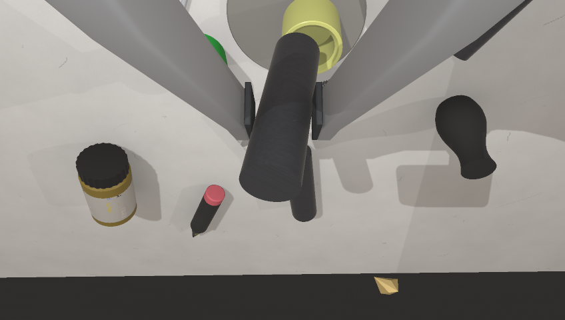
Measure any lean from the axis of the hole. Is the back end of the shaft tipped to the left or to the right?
left
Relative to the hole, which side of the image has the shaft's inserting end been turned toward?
Right
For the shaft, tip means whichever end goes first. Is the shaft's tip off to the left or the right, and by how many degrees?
The right, 6°
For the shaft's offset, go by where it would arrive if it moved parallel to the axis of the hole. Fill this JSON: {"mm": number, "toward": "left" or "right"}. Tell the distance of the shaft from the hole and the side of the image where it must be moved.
{"mm": 7, "toward": "right"}
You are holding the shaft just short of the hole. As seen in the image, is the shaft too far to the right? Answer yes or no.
No
